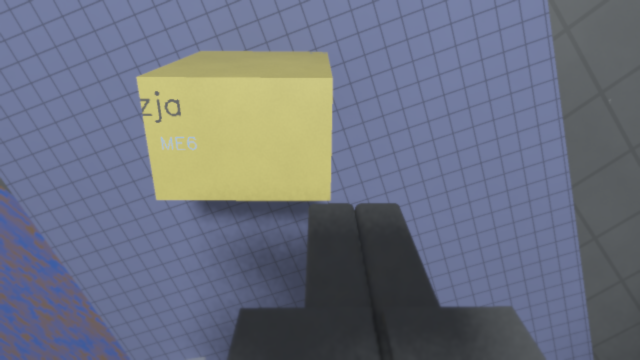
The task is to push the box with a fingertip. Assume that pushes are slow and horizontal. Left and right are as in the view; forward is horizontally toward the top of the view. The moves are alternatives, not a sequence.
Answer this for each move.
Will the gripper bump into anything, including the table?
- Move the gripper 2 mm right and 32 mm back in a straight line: No.
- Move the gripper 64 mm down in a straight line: Yes.
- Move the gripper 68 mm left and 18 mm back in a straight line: No.
